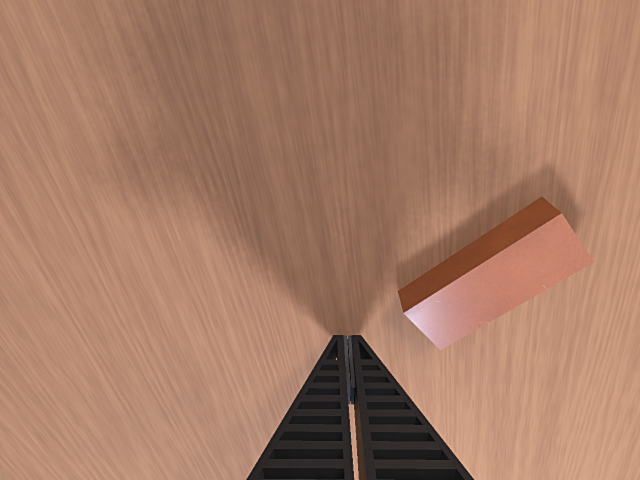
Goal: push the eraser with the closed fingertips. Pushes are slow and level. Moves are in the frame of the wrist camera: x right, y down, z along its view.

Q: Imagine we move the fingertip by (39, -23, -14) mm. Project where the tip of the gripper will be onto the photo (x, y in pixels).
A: (453, 289)

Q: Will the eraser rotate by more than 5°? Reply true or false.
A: false

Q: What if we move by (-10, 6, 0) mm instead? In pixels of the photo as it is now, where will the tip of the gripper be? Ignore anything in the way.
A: (323, 359)

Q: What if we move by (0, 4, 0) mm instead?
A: (346, 353)

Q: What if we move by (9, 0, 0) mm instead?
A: (369, 343)

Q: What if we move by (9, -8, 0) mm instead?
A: (370, 324)
